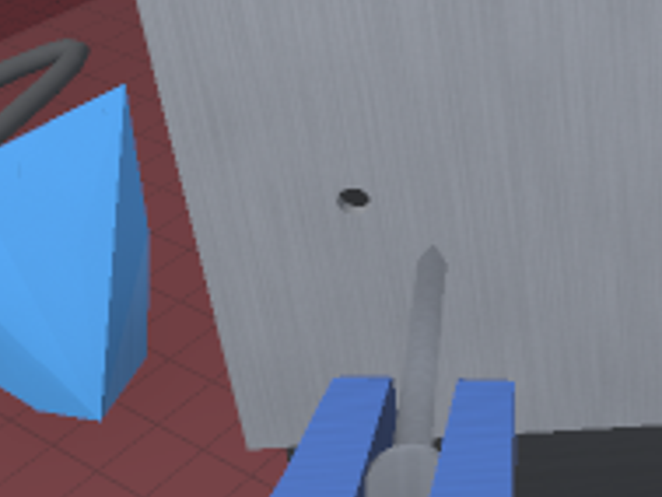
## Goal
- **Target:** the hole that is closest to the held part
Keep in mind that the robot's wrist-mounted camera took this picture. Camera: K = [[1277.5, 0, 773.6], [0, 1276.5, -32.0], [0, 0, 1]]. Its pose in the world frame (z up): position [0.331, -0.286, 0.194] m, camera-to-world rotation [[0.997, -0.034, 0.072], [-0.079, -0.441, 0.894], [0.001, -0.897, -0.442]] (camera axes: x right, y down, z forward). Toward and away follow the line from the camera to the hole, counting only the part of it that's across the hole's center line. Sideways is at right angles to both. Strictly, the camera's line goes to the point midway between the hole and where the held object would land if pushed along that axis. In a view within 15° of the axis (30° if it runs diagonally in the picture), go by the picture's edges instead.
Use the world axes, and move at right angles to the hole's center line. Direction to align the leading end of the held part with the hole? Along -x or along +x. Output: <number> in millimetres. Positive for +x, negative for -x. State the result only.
-12

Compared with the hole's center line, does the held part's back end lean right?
Yes

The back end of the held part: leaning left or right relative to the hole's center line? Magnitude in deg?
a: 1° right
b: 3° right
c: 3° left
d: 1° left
b
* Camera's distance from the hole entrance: 17.7 cm
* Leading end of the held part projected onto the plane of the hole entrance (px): [445, 197]
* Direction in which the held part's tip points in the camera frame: [-0.21, -0.24, 0.95]

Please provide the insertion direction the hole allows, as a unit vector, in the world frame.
[0.00, 1.00, 0.00]

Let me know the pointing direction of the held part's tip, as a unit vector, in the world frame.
[-0.13, 0.97, -0.21]

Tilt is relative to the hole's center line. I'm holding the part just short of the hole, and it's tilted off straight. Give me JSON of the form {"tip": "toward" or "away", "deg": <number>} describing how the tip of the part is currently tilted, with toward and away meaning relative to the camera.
{"tip": "away", "deg": 14}

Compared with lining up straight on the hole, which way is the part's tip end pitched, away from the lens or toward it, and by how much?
Away from the lens, 14°
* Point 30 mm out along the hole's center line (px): [294, 367]
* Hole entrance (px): [353, 201]

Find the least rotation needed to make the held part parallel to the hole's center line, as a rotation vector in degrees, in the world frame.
[12, 0, -8]
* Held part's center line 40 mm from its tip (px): [413, 435]
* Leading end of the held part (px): [433, 246]

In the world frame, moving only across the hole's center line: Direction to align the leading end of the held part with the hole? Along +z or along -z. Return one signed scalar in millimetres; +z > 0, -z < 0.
0
